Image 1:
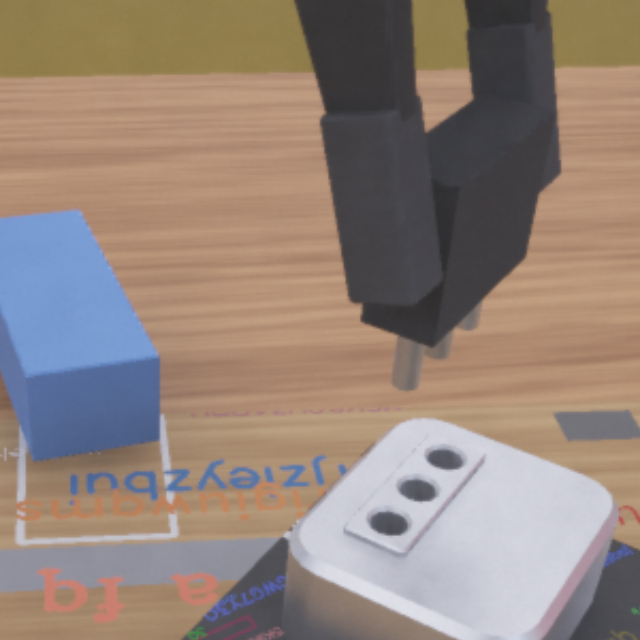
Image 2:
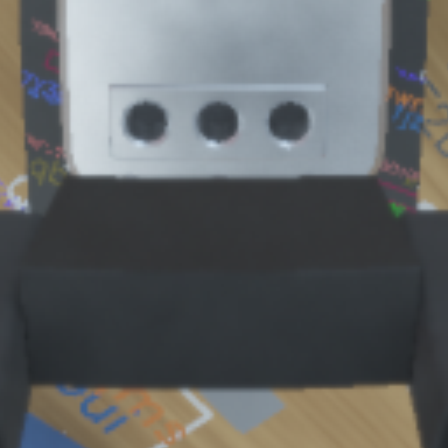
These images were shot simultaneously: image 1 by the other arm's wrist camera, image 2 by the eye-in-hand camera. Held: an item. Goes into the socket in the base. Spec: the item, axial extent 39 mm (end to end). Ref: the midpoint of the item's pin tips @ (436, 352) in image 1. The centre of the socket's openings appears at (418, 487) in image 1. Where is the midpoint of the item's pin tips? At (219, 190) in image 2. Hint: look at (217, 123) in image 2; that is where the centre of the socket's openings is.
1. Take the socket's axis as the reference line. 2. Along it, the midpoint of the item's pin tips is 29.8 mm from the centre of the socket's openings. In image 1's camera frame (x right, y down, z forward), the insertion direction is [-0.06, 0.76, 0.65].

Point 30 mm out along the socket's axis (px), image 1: (442, 352)
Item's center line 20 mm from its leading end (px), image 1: (453, 247)
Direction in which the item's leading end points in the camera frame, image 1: [-0.06, 0.76, 0.65]
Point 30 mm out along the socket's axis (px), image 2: (217, 184)
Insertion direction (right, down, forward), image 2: [0.00, -0.17, 0.99]
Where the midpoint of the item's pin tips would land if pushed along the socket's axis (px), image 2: (219, 129)
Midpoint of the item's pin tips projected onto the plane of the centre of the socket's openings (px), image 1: (413, 486)
